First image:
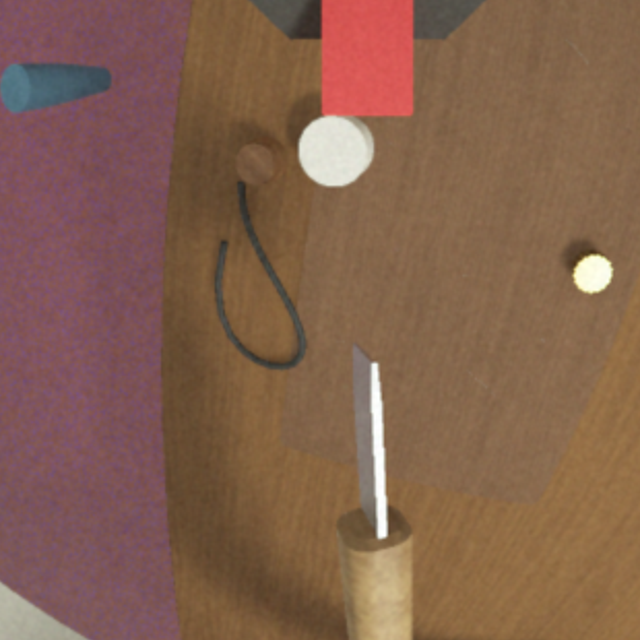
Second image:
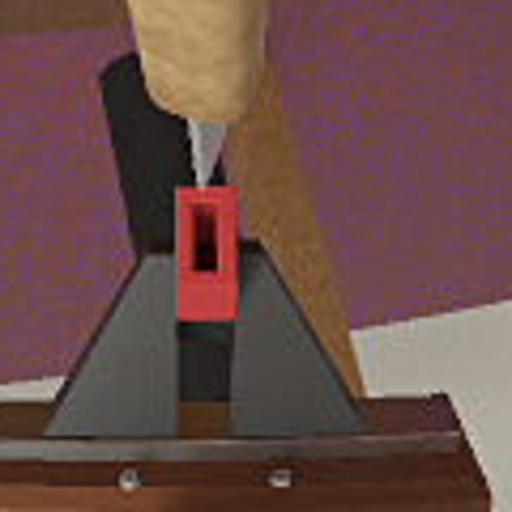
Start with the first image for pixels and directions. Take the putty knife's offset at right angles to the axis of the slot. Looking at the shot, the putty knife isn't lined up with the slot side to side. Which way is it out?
Left
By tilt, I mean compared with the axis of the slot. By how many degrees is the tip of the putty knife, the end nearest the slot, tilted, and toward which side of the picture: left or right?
2.6° to the left
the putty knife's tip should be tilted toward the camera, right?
yes
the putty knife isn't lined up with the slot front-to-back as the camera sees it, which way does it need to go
back, away from the camera
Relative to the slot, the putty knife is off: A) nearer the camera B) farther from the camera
A
